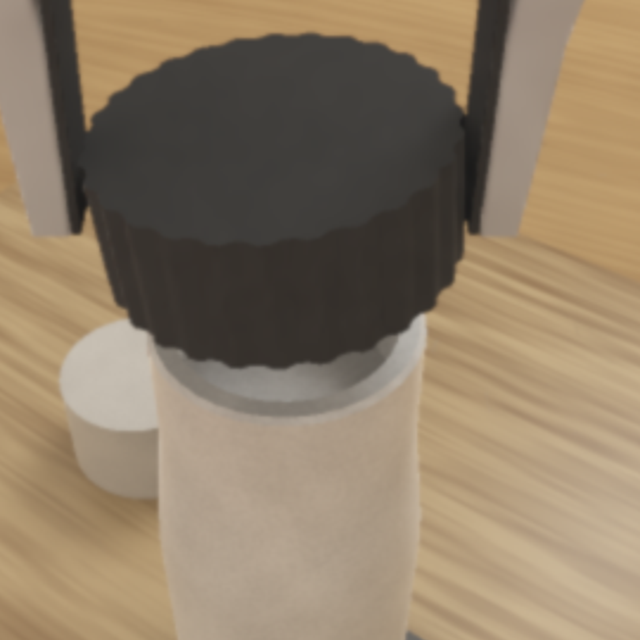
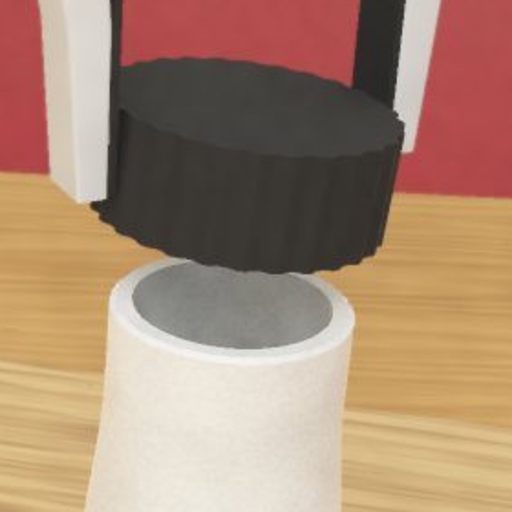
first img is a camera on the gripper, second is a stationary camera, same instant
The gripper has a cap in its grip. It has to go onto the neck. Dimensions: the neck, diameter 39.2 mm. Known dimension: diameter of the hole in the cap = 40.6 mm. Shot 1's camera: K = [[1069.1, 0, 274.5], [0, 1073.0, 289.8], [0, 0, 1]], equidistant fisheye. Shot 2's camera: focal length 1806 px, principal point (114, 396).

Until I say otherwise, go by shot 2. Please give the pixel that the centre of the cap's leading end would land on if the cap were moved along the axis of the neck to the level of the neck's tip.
(227, 298)
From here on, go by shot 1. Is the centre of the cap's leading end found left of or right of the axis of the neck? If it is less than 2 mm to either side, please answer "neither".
neither
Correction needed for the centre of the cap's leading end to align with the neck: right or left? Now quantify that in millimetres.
right, 0.1 mm
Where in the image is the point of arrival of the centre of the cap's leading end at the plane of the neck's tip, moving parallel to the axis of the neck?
(285, 324)
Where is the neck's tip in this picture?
(285, 316)
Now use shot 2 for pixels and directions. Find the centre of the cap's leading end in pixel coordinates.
(235, 214)
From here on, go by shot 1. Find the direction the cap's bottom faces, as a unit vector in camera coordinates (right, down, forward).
[0.10, 0.75, 0.65]
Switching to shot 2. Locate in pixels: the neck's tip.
(232, 302)
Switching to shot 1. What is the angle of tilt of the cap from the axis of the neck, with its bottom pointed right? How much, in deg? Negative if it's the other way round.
5
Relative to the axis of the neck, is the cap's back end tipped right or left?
left
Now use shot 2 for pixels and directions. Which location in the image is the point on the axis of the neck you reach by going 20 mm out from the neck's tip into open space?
(243, 185)
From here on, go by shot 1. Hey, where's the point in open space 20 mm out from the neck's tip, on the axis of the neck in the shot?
(283, 200)
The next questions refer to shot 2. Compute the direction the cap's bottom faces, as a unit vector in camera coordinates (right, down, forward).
[-0.12, 0.89, 0.45]
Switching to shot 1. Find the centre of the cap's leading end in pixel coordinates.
(283, 241)
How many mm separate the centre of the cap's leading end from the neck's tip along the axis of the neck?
14.6 mm
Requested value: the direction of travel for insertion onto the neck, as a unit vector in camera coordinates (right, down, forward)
[0.02, 0.75, 0.66]
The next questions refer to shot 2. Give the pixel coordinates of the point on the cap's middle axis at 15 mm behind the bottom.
(250, 122)
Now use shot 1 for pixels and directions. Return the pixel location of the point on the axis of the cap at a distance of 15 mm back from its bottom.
(271, 144)
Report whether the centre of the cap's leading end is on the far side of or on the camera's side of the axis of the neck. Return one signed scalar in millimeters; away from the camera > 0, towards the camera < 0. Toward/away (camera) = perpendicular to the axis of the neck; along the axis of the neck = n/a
-1.6
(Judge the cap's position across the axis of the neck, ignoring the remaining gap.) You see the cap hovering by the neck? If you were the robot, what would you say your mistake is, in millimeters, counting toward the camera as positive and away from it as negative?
+1.6 mm
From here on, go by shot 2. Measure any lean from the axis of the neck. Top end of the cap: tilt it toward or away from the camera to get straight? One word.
toward
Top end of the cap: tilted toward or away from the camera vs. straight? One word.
away
